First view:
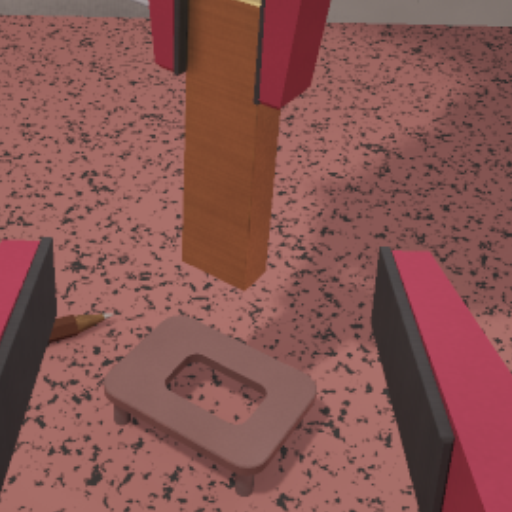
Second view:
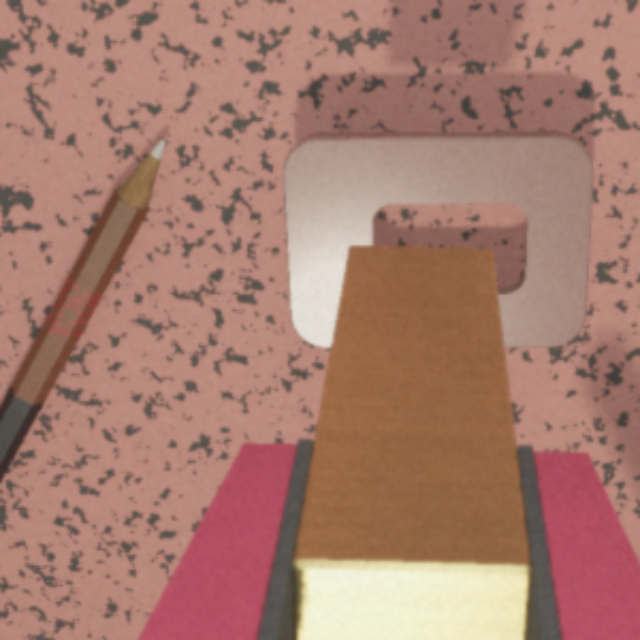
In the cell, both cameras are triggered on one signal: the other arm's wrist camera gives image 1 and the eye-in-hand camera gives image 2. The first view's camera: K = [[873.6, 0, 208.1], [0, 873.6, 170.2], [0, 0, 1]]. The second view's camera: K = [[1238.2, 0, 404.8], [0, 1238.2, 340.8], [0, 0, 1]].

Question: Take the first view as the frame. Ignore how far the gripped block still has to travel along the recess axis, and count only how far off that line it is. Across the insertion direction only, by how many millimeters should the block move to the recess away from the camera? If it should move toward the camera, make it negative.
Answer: -9.7 mm
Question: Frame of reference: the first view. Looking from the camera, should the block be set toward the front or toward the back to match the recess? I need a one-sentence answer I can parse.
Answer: It should be set toward the front.
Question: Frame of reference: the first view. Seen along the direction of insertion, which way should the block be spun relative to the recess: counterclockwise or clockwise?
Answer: It should be spun counterclockwise.
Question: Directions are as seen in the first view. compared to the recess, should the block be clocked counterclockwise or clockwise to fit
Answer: counterclockwise
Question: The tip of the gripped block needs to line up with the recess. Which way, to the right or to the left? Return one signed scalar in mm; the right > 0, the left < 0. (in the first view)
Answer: -0.3
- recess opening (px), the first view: (215,387)
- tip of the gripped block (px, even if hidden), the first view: (223,267)
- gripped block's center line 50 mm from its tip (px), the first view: (233,101)
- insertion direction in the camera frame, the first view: [-0.04, 0.84, 0.54]
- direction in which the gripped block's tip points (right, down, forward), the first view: [-0.04, 0.84, 0.54]
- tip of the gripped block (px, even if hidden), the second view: (419,280)
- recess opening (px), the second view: (449,249)
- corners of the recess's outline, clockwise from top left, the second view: (371,203), (528,202), (525,294), (373,294)
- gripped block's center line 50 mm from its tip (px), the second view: (415,454)
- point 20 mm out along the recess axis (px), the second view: (451,293)
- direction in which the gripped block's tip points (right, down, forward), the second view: [0.02, -0.42, 0.91]
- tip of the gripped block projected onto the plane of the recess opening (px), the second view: (421,202)
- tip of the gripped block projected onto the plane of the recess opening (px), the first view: (218,362)
